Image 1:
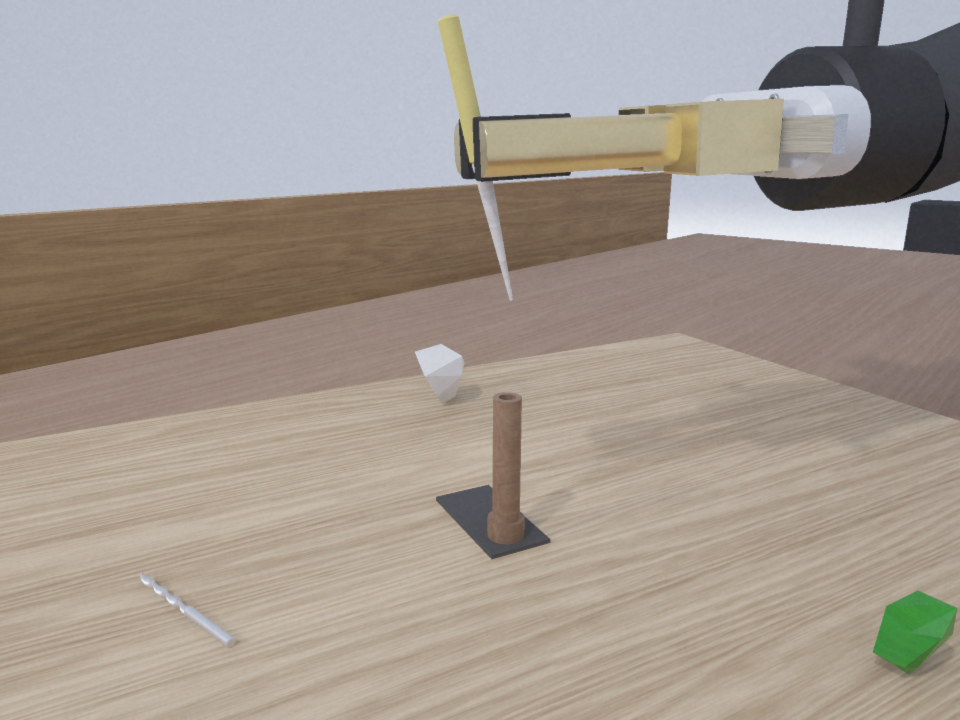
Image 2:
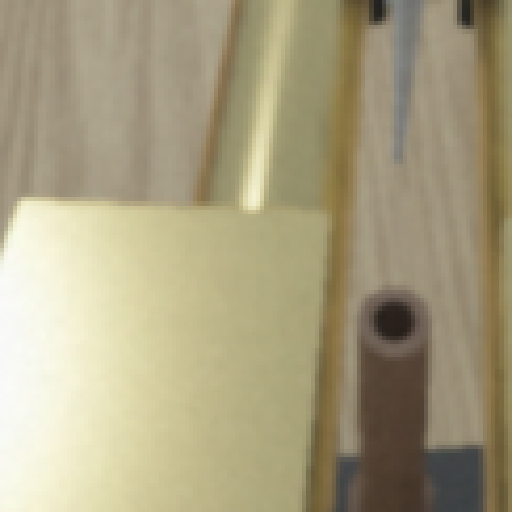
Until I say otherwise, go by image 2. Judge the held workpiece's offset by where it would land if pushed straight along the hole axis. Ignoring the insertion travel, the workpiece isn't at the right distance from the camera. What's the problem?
It's too close to the camera.
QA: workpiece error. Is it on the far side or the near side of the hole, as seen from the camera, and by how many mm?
Near side, 1.3 mm
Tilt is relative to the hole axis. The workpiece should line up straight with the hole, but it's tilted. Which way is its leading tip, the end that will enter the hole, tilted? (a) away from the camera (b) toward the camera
b
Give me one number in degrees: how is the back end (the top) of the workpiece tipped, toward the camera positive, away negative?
-13.0°
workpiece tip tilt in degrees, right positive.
-2.6
